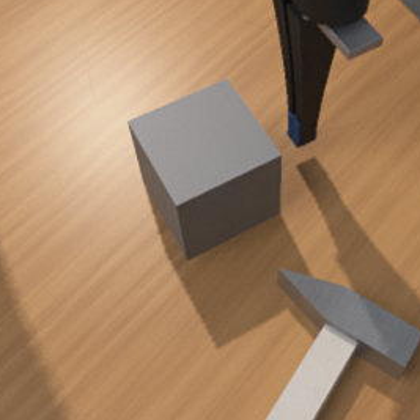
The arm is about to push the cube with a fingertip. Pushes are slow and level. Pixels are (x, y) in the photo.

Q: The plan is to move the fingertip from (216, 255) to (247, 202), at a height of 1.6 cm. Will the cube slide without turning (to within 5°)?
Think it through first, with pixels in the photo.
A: In the photo, it goes mostly up.
The center of mass is at (207, 169). Projected to the push's height, it's at (209, 182).
The push's line passes right of the center of mass.
Pushing up, right of the center of mass, turns it counterclockwise.
Answer: No
